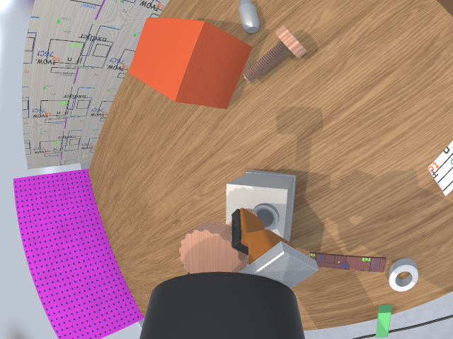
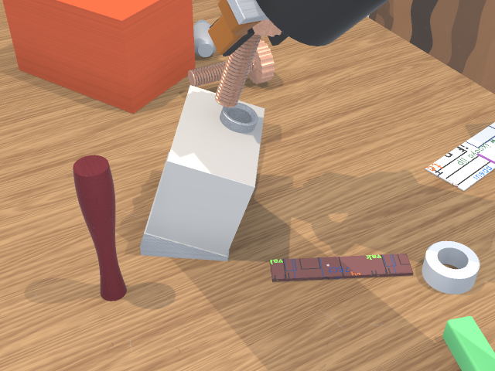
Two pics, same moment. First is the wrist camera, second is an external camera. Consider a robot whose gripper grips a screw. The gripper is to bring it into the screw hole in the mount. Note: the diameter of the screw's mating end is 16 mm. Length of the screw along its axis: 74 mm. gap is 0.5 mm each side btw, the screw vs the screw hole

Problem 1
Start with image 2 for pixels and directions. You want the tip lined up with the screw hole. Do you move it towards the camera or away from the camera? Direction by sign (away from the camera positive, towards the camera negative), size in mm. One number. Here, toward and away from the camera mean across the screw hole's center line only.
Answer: -1.4
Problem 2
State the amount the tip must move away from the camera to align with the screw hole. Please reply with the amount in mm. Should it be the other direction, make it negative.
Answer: -1.4
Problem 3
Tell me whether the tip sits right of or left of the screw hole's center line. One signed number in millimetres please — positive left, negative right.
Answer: +11.9
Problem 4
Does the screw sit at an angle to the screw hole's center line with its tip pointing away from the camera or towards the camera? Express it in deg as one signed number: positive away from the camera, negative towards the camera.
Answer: 0
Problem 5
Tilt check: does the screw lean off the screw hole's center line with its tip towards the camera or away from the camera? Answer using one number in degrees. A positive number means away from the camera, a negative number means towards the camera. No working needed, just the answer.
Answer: 0
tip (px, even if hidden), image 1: [248, 216]
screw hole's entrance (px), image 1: [263, 219]
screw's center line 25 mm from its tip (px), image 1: [238, 228]
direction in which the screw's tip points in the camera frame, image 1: [0.38, -0.14, 0.91]
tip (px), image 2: [225, 100]
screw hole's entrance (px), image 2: [240, 113]
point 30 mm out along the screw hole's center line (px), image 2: [254, 75]
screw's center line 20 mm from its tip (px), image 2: [234, 75]
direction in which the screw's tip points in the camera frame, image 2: [-0.30, 0.72, 0.62]
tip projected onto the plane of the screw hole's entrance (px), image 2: [224, 106]
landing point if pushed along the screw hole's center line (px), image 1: [250, 215]
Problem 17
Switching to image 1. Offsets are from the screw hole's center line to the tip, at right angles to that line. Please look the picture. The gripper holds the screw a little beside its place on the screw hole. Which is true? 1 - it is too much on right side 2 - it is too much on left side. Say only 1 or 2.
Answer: 2
